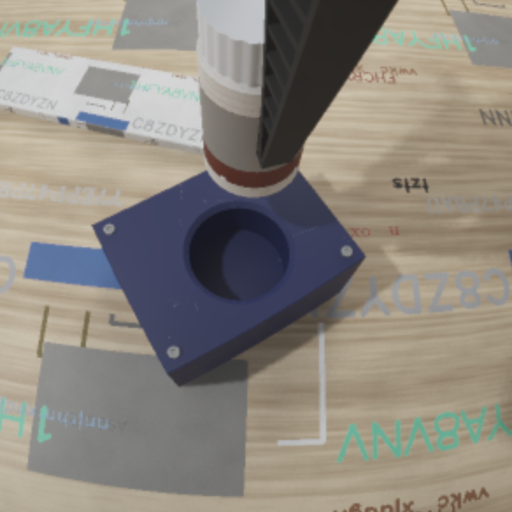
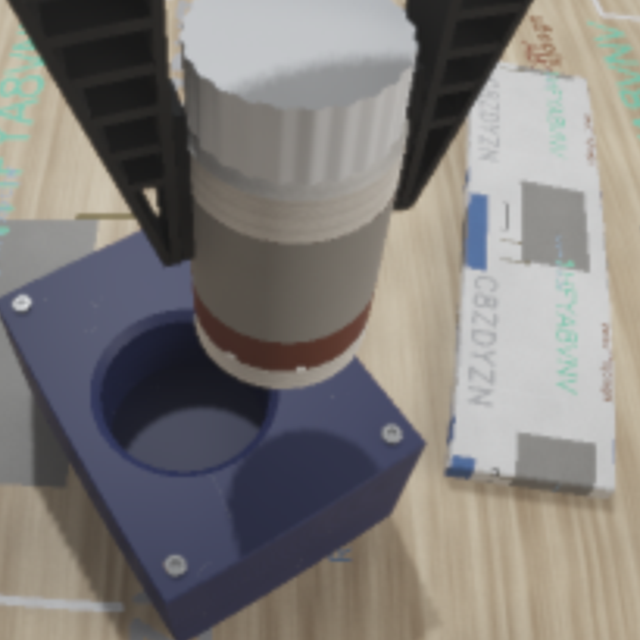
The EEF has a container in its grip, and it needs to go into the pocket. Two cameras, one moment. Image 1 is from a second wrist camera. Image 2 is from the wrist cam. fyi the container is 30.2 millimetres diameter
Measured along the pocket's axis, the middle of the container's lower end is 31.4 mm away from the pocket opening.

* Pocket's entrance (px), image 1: [239, 250]
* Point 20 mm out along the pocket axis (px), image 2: [179, 338]
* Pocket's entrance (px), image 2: [184, 388]
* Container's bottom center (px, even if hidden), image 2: [280, 318]
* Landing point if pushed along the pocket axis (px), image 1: [247, 204]
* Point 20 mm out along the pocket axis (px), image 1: [241, 226]
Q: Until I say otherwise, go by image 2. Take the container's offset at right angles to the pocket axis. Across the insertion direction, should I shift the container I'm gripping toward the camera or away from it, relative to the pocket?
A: I should shift it away from the camera.
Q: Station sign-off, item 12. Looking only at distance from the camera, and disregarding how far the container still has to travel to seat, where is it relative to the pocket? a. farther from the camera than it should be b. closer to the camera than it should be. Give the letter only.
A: b
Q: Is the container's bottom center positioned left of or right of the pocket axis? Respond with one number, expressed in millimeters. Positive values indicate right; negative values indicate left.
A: 18.6
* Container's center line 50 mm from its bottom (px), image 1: [260, 41]
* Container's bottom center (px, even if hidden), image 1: [252, 158]
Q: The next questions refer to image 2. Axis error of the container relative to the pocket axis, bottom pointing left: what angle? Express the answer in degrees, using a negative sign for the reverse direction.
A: -1
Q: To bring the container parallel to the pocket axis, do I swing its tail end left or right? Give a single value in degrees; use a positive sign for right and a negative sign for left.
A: 1
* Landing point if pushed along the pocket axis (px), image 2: [273, 400]
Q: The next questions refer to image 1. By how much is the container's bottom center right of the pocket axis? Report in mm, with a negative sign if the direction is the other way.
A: 1.5
